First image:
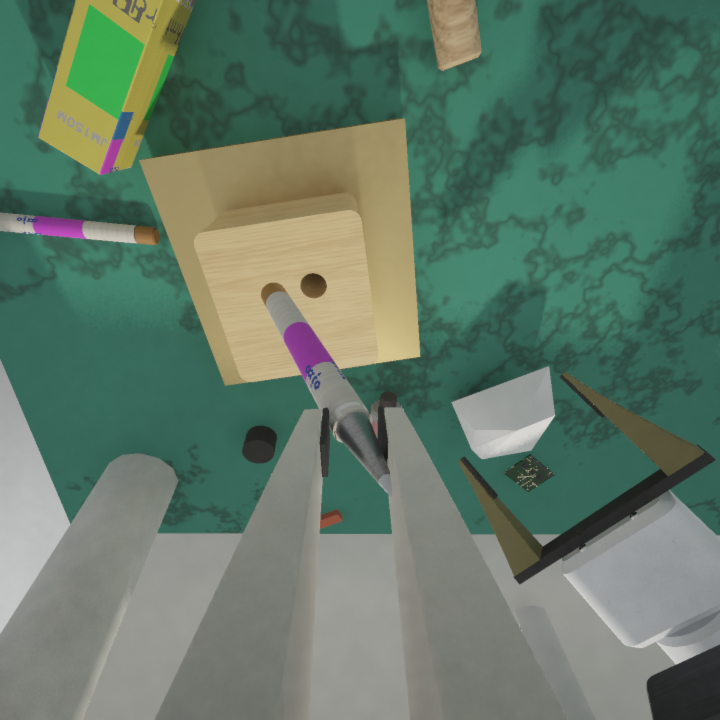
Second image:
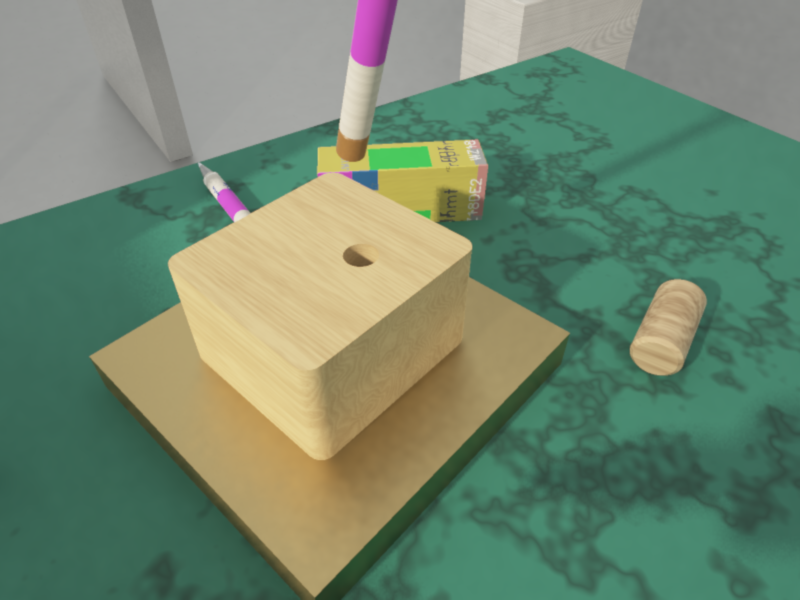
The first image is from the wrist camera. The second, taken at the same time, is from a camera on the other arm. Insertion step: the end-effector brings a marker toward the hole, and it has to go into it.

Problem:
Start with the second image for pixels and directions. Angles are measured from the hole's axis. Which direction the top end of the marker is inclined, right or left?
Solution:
It is inclined to the right.
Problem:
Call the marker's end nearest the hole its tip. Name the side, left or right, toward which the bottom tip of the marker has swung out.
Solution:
left
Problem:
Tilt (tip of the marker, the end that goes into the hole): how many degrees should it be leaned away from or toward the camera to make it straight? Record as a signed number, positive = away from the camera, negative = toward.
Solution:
-16°
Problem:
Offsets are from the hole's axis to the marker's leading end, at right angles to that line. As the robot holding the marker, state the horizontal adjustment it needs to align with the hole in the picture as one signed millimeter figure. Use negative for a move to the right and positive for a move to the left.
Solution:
-1.6 mm
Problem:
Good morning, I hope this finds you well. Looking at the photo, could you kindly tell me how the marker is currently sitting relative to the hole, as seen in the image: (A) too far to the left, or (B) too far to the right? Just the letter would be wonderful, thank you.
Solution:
A
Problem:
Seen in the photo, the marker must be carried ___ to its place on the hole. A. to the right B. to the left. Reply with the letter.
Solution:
A
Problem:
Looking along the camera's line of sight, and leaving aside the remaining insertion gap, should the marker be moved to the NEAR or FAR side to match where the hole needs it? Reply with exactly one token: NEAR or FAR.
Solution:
NEAR
